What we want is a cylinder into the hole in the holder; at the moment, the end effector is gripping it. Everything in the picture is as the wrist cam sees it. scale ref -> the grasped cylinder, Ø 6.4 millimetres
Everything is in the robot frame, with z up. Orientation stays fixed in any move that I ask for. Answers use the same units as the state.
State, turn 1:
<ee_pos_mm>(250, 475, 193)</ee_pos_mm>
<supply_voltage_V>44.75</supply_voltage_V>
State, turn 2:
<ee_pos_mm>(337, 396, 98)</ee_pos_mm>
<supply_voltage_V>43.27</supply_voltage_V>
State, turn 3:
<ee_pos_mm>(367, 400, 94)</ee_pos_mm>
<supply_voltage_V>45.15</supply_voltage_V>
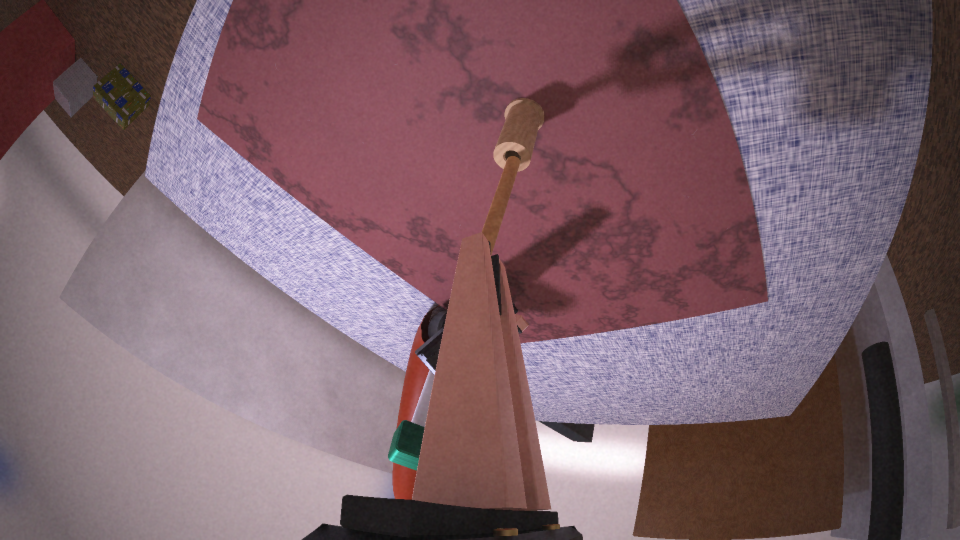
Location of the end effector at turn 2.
(337, 396, 98)

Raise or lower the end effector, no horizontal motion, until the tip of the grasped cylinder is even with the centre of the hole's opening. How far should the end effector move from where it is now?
(0, 0, 0)
